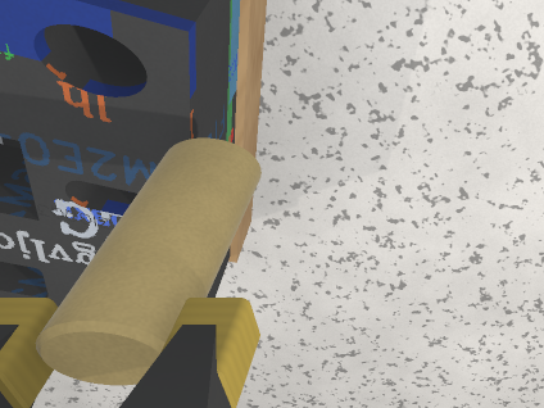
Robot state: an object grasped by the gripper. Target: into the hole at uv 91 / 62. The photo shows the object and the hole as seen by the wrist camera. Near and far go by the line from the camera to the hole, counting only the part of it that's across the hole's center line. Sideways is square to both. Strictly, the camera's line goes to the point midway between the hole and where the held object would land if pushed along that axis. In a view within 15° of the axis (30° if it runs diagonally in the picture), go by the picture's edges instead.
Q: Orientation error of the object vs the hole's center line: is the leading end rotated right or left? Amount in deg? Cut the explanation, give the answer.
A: Right, 3°
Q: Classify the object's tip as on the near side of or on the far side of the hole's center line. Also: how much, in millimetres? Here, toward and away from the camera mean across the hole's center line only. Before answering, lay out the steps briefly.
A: Leading end at x=214, y=165, hole at x=91, y=62
Gap along the axis ≈ 7.6 mm
Pushed straight in, it lands at x=222, y=147
Its miss has a component of 1.0 px to the far side
Scale that way ≈ 3.51 px/mm
Offset = 1.0 / 3.51 = 0.3 mm
Answer: Far side, 0.3 mm
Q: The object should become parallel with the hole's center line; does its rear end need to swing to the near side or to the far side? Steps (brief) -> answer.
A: Leading end at x=214, y=165
50 mm back along its center line: x=129, y=314
If it were straight, that would be at x=140, y=329
The difference has a component of 9.0 px to the near side
At about 3.62 px/mm, that's 9.0 / 3.62 = 2.5 mm
Its rear end leans asin(2.5 / 50) = 3° that way, so its leading end points to the far side
Answer: Far side
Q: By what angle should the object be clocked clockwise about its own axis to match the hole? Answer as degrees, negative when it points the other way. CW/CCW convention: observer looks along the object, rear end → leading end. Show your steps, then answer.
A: Across its leading end, its midline runs from x=172, y=165 to x=256, y=165
Matched to the hole, that would run from x=170, y=154 to x=257, y=176
So it's rolled about 17° counterclockwise
Answer: 17
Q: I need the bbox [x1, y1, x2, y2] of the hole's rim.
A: [33, 24, 146, 97]
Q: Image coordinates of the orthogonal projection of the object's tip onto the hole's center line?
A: x=77, y=79
